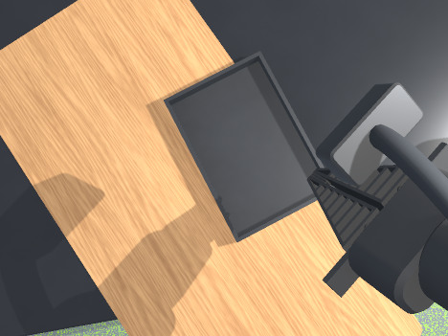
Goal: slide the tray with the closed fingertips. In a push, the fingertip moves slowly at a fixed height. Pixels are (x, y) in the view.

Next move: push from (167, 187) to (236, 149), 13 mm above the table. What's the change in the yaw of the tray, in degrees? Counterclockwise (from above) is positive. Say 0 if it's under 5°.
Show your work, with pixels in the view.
In the view, it goes mostly right.
The center of mass is at (248, 146).
The push's line passes through the center of mass.
Pushing right, through the center of mass, slides it with almost no turn.
Answer: 0
